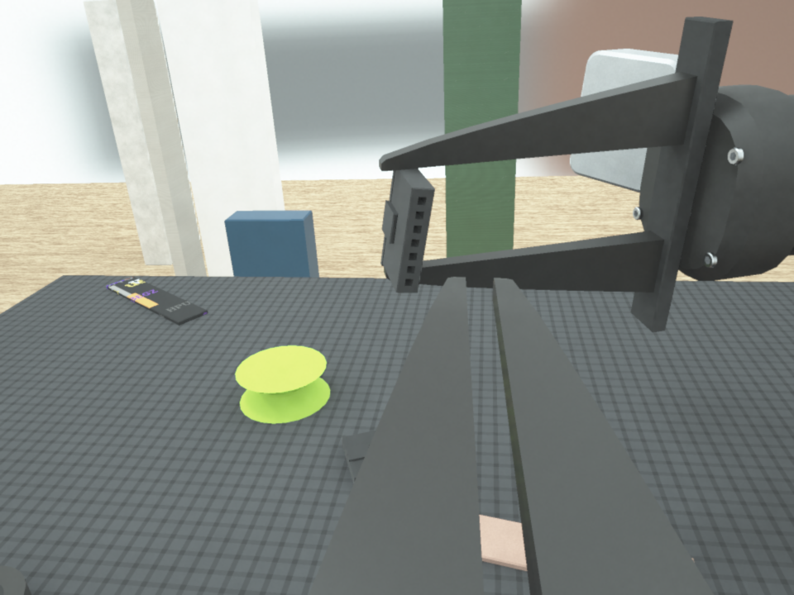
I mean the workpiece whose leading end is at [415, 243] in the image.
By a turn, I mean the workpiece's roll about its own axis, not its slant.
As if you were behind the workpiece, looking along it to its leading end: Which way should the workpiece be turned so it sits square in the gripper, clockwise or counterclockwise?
Clockwise
